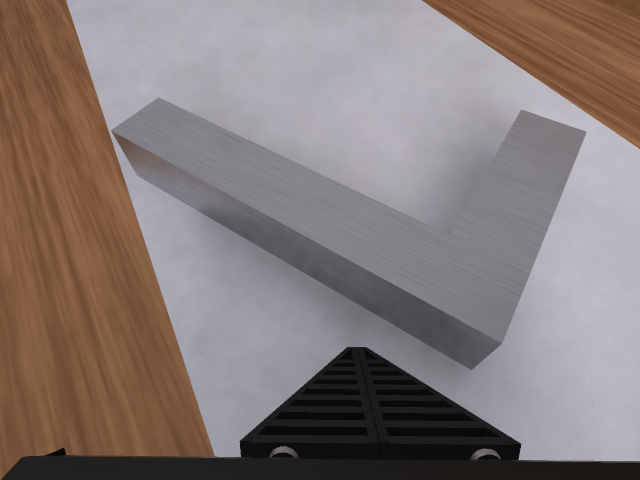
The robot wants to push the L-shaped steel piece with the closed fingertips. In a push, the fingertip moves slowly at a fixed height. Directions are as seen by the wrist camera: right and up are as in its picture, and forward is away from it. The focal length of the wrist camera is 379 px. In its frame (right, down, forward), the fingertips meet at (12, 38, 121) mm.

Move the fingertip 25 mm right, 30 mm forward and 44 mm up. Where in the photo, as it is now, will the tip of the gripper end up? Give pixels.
(412, 225)

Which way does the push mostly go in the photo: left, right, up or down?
up

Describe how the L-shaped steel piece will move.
It slides, and turns counterclockwise by about 20° (seen from above).
